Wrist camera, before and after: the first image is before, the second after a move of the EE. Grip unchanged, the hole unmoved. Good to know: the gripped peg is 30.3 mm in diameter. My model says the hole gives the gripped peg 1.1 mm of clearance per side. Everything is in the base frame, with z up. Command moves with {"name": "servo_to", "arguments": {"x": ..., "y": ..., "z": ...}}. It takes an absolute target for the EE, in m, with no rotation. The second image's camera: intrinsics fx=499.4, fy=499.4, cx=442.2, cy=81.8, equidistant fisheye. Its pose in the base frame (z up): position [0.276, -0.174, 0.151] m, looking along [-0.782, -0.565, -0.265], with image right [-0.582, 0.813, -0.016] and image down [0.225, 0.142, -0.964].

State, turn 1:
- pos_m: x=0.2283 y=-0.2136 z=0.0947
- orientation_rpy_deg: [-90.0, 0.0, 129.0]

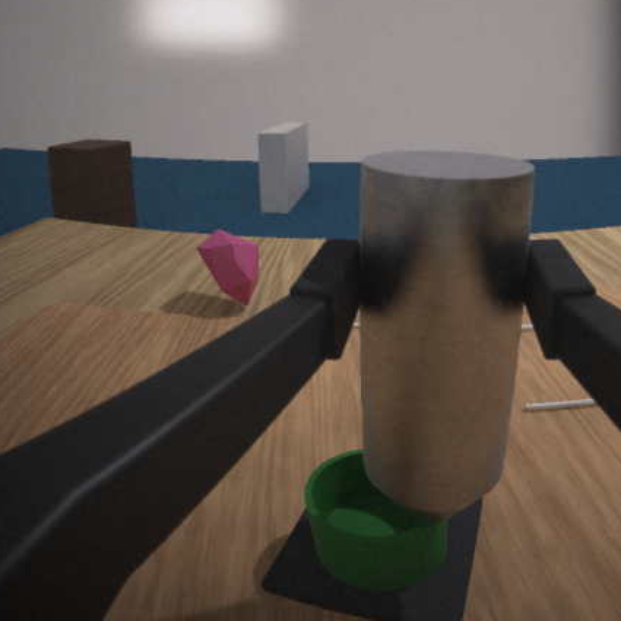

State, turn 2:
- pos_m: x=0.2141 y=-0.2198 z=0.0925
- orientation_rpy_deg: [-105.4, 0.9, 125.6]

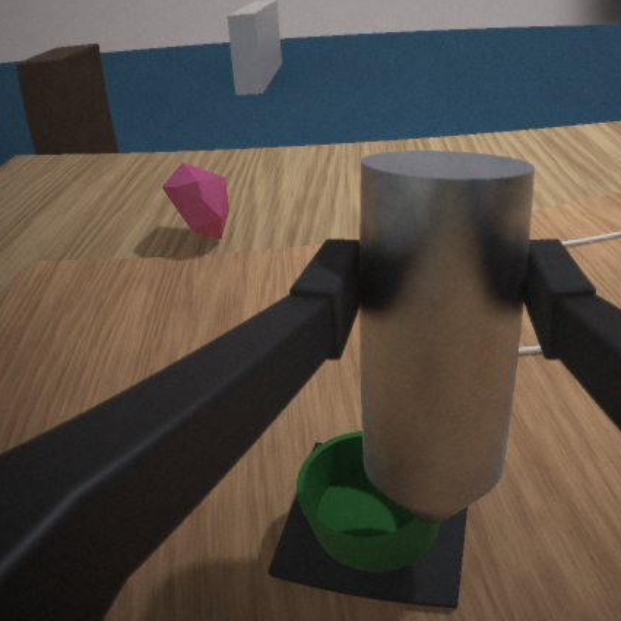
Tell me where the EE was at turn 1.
x=0.2283 y=-0.2136 z=0.0947

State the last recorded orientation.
[-105.4, 0.9, 125.6]

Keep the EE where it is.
{"name": "servo_to", "arguments": {"x": 0.2141, "y": -0.2198, "z": 0.0925}}
